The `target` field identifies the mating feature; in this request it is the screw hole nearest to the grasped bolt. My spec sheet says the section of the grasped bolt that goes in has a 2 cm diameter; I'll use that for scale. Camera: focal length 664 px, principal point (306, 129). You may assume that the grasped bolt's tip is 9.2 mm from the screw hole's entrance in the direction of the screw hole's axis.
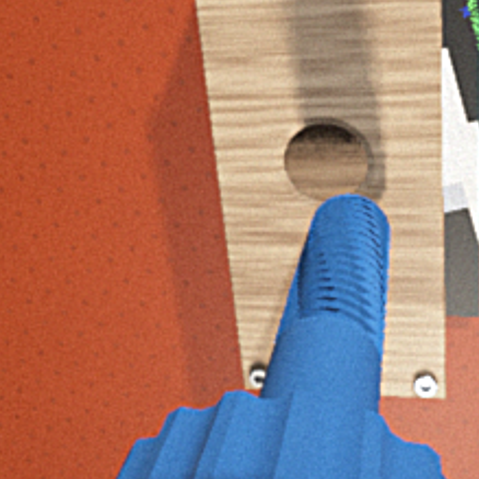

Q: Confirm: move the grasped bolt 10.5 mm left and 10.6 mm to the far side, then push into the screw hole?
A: Not yet. That move goes the wrong way. Shift the grasped bolt 10.5 mm left and 10.6 mm to the near side. Then guide it straight in.
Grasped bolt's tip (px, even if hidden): (350, 228)
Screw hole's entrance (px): (324, 164)
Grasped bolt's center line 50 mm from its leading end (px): (326, 365)
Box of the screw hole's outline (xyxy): [282, 124, 366, 202]
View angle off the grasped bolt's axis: 29°
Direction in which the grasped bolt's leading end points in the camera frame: [0.15, -0.34, 0.93]
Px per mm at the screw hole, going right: 4.0
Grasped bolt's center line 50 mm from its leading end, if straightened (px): (321, 361)
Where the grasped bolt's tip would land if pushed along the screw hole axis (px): (353, 212)
